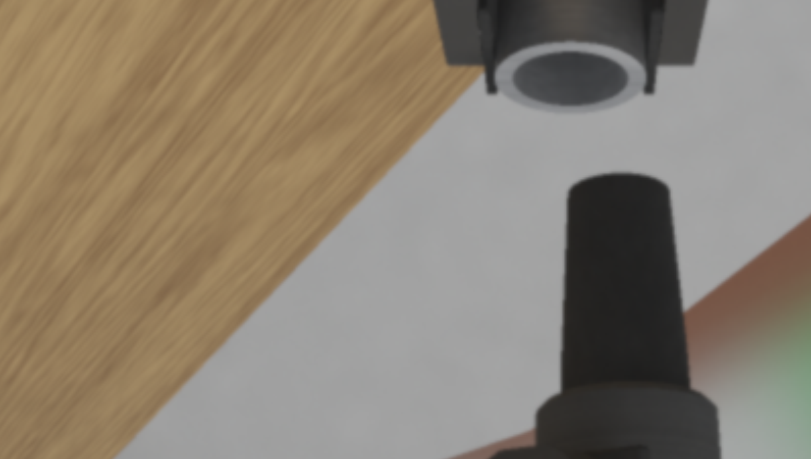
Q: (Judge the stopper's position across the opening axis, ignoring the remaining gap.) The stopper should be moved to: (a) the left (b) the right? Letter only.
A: a
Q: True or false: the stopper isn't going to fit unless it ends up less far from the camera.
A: False
